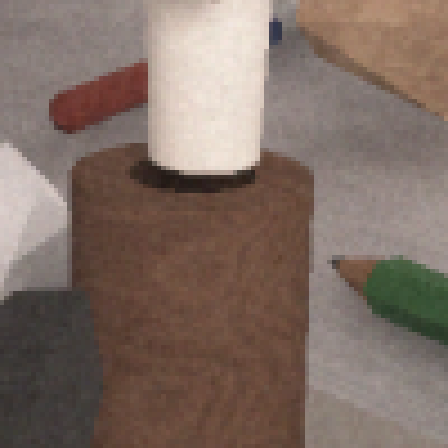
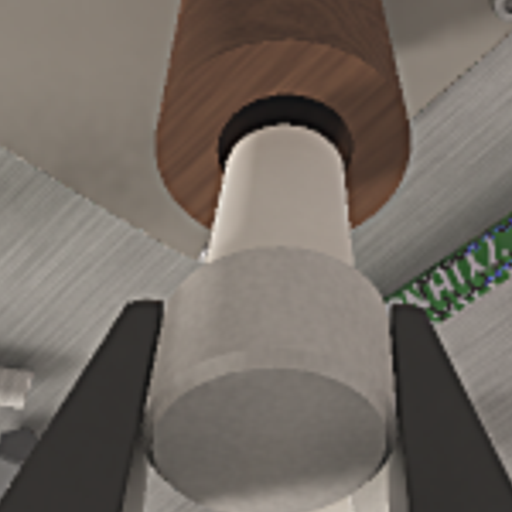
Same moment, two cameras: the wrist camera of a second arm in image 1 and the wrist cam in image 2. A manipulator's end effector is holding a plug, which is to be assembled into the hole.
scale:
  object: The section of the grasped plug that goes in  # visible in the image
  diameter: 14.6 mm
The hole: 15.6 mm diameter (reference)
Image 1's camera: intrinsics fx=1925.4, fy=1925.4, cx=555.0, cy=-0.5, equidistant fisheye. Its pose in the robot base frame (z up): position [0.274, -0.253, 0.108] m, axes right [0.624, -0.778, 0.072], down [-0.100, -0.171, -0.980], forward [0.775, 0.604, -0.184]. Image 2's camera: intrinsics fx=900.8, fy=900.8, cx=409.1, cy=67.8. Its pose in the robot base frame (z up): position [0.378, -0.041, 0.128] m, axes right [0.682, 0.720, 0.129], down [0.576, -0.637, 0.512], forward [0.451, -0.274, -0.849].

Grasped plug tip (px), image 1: [204, 155]
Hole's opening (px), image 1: [192, 173]
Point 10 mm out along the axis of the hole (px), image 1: [194, 92]
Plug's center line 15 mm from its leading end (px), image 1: [207, 33]
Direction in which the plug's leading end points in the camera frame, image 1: [-0.07, 0.97, 0.23]
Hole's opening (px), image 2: [285, 150]
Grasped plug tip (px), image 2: [285, 173]
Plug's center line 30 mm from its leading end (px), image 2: [274, 387]
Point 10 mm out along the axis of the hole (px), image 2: [287, 206]
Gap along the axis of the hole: 2.4 mm
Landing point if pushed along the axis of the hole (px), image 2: [285, 160]
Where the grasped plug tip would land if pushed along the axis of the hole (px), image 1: [203, 174]
